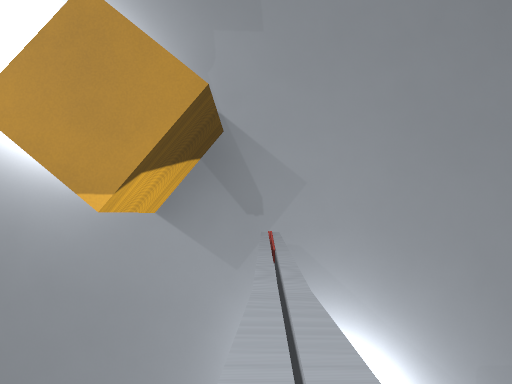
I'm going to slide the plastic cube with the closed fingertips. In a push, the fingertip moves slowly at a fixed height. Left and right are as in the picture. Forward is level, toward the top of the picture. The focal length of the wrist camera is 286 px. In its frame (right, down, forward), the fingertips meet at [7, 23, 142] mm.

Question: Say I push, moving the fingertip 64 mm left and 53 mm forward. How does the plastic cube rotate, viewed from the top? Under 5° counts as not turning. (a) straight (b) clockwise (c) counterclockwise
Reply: a

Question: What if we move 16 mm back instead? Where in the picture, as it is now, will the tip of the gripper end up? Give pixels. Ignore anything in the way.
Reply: [269, 270]
